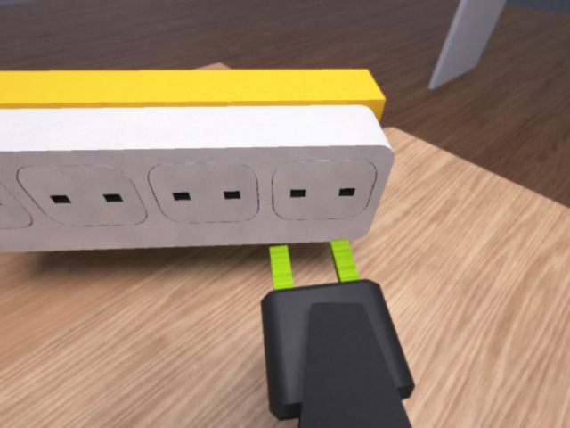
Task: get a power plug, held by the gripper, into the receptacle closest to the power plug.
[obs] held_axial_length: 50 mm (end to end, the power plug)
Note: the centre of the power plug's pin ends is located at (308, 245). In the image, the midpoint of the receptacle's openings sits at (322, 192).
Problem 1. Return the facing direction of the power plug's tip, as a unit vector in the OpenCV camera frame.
[-0.13, -0.78, 0.61]
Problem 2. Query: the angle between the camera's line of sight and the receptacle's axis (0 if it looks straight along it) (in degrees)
44°
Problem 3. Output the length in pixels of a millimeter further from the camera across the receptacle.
1.6
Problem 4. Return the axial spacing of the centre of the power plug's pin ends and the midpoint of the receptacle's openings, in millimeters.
31.5 mm
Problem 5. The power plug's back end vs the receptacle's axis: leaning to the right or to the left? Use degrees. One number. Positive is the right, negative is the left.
3
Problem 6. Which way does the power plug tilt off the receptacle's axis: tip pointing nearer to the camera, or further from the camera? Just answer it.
Nearer
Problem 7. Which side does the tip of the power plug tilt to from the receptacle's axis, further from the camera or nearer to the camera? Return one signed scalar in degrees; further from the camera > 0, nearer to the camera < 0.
-5
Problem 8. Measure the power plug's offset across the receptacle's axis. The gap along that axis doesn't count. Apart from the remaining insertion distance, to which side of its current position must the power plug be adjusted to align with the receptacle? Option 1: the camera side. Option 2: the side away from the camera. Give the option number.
2
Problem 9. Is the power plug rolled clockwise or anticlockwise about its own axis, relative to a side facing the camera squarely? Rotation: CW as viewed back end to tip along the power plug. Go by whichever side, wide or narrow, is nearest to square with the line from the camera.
Clockwise
